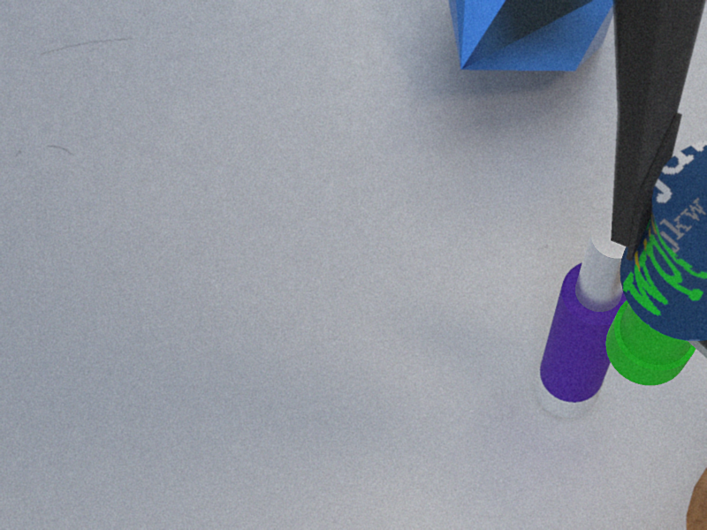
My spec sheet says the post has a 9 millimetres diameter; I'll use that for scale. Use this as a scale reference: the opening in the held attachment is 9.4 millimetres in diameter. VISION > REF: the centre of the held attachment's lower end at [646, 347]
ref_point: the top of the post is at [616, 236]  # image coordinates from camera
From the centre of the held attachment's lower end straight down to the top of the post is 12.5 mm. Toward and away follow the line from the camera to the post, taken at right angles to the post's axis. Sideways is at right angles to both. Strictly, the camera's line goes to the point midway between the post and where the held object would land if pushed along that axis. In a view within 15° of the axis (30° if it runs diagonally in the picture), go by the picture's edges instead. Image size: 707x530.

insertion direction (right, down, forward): [0.02, 0.46, 0.89]

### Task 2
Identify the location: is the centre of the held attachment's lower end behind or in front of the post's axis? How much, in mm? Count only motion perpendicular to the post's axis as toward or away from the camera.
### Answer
24.9 mm in front

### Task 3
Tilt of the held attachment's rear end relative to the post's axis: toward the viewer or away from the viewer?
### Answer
toward

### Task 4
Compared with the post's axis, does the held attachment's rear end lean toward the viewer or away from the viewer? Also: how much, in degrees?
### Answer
4° toward
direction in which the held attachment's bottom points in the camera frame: [0.01, 0.38, 0.92]

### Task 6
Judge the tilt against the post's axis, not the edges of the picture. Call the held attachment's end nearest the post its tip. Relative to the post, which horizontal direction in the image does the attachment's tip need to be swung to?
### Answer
Right
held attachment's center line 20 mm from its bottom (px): [673, 302]
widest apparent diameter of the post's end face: 51 px
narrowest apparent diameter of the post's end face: 43 px
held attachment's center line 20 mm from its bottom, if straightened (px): [670, 292]
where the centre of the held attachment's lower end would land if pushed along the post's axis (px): [633, 376]
